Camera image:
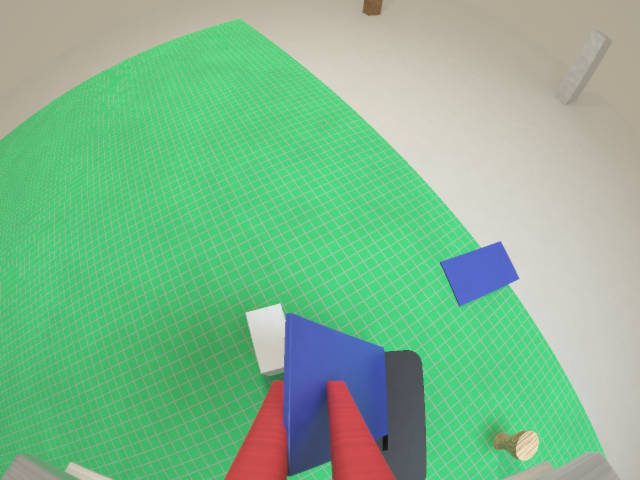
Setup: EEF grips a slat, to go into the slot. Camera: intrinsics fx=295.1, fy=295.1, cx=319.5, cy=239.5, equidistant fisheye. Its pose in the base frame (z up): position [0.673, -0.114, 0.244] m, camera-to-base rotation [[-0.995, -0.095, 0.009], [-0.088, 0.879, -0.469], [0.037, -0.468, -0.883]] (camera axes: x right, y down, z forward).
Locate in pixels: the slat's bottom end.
(384, 390)
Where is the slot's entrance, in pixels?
(384, 408)
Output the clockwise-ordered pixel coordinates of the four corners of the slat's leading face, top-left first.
(380, 348), (384, 347), (387, 433), (383, 434)
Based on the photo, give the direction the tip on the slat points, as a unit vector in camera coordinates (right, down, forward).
[0.49, 0.42, 0.76]
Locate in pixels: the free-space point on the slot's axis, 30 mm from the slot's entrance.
(401, 412)
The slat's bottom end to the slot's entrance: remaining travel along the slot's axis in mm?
Can't tell exactly when looking along the axis: roughly 0 to 13 mm. A side view would settle it.
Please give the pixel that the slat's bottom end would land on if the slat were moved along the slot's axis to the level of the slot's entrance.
(383, 390)
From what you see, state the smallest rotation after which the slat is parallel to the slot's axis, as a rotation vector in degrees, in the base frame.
[2, -32, 0]
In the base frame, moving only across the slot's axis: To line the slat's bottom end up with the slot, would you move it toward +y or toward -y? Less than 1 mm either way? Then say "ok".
+y
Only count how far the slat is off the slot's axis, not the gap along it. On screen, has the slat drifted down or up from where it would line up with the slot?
Up
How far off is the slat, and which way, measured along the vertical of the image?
9 mm toward the top
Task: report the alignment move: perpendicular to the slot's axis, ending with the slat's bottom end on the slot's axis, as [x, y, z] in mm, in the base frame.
[-0.8, 9.3, 0.0]
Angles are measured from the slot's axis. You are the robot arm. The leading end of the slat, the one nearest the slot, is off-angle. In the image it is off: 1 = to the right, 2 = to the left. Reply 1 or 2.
1
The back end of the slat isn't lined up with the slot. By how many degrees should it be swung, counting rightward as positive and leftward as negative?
+31.7°
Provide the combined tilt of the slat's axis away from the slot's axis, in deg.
31.7
